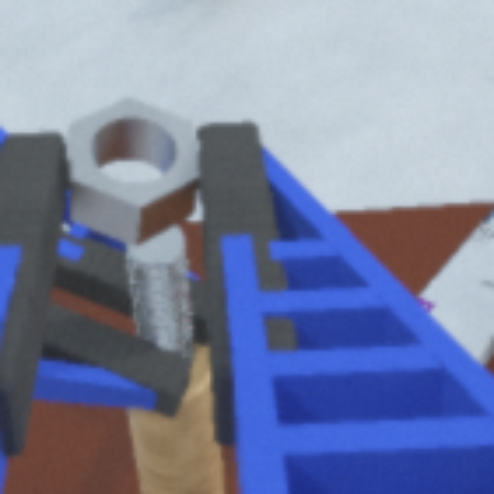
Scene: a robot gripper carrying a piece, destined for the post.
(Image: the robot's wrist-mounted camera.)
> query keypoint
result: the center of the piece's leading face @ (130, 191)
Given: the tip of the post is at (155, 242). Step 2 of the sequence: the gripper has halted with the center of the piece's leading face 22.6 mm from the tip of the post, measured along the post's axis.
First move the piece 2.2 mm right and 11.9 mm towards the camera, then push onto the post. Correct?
Not yet. That move goes the wrong way. Tilt the piece's tail end 8.1 deg left and 4.6 deg away from the camera, pivoting on its leading end. Move the piece 2.2 mm right and 11.9 mm away from the camera. Then guide it straight on.

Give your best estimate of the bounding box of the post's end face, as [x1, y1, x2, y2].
[125, 219, 184, 265]

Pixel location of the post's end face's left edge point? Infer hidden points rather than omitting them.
(125, 245)

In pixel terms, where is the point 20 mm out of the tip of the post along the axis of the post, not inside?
(142, 130)

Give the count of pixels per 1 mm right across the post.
7.7

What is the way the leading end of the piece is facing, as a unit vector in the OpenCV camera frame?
[-0.09, 0.71, 0.70]

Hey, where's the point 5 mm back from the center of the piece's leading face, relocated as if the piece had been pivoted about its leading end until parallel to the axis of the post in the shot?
(125, 158)

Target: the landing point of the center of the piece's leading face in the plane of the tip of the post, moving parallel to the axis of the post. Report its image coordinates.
(146, 319)
